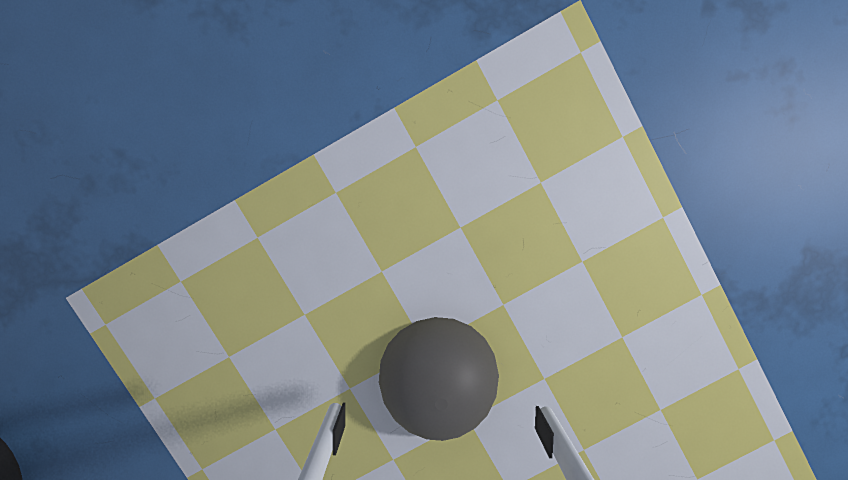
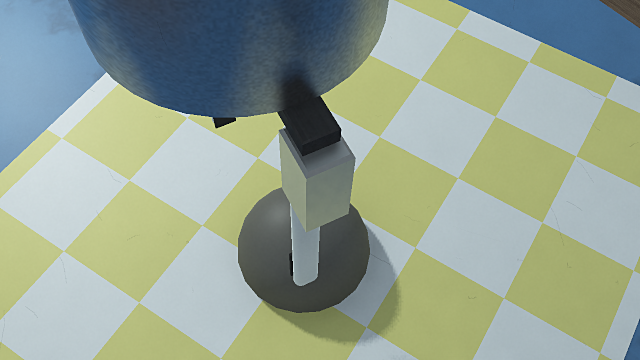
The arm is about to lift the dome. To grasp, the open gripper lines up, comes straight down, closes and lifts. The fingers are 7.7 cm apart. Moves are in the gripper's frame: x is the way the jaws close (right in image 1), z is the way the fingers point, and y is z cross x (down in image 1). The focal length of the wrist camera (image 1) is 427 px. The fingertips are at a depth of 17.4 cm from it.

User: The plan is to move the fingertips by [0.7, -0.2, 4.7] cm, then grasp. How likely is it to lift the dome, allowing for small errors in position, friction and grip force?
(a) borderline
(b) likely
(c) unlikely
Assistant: c

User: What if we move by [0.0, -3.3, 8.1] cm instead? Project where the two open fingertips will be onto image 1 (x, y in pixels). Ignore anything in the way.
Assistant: [369, 289] and [501, 292]
